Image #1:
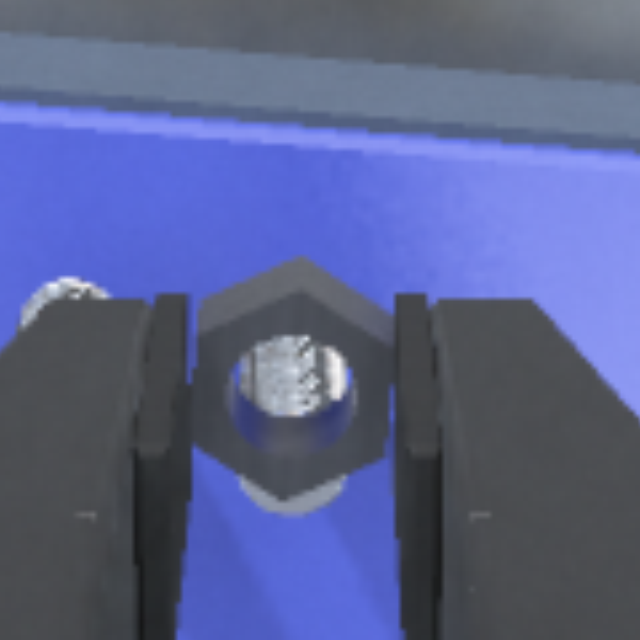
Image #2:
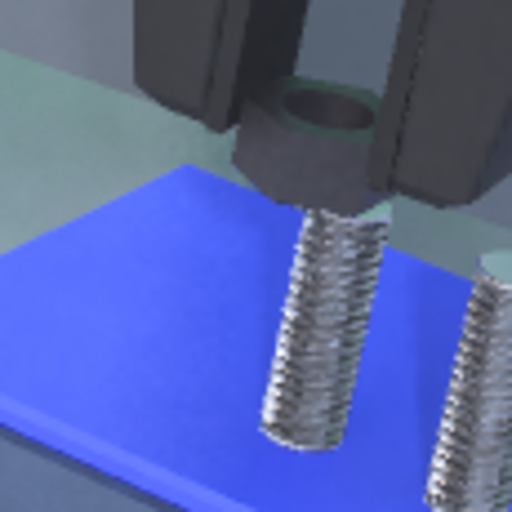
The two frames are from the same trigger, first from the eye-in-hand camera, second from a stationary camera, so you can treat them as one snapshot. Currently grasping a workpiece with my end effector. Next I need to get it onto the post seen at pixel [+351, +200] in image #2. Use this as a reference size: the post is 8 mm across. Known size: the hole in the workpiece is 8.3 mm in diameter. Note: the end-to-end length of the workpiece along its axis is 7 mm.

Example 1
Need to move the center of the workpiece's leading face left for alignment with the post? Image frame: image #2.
No
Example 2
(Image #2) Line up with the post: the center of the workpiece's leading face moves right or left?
Right
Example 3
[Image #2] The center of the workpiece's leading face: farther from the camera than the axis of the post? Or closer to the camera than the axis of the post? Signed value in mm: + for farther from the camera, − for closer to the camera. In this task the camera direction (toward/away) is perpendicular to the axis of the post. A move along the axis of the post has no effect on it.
-9
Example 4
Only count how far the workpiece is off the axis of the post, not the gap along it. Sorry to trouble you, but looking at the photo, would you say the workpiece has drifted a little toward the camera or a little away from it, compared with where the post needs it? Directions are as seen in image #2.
toward
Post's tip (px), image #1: [292, 466]
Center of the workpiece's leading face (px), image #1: [292, 358]
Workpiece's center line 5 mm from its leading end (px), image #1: [291, 386]
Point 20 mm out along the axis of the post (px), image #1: [289, 596]
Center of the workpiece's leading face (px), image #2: [314, 181]
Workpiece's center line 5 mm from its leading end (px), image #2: [325, 128]
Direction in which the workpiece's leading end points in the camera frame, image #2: [-0.18, 0.92, 0.33]
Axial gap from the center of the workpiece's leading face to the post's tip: 5 mm
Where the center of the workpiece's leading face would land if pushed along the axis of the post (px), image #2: [303, 233]
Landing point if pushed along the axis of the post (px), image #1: [293, 331]
